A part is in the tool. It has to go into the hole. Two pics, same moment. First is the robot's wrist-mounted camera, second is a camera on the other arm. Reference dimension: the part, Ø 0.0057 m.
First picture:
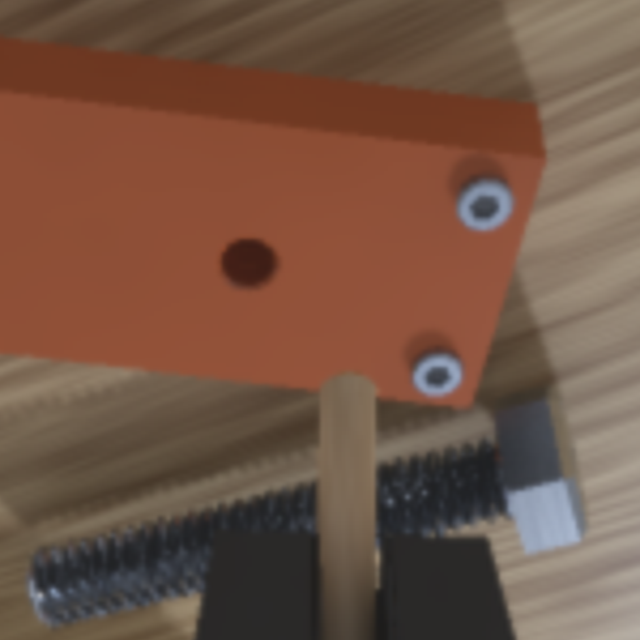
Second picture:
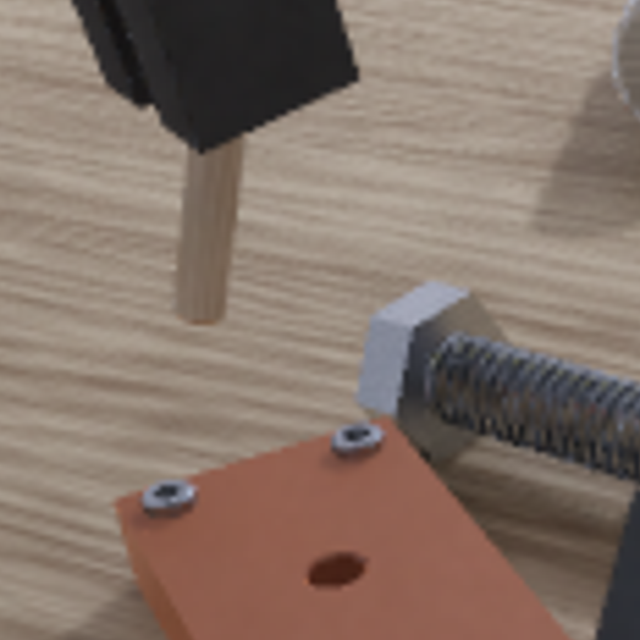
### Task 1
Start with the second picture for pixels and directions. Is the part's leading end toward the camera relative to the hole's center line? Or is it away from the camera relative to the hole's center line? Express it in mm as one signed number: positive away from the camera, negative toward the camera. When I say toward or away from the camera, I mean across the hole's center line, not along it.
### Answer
9
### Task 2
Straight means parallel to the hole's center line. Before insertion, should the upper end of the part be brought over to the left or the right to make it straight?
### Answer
left
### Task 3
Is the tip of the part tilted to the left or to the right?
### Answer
The tip is tilted to the left.
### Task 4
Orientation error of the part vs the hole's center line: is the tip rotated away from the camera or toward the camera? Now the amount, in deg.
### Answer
6° toward
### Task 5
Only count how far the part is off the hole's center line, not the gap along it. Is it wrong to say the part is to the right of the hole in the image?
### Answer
Yes
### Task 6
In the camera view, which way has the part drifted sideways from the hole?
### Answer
To the left
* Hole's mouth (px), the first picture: [247, 264]
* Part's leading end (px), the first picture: [348, 381]
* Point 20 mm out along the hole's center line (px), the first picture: [243, 373]
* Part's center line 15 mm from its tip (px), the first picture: [346, 514]
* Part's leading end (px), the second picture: [198, 320]
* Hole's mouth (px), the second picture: [335, 569]
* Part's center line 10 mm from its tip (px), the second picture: [208, 226]
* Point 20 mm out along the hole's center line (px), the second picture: [298, 406]
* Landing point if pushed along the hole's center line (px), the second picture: [253, 546]
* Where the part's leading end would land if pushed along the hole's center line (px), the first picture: [344, 227]
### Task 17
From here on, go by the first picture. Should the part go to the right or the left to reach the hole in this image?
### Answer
The left
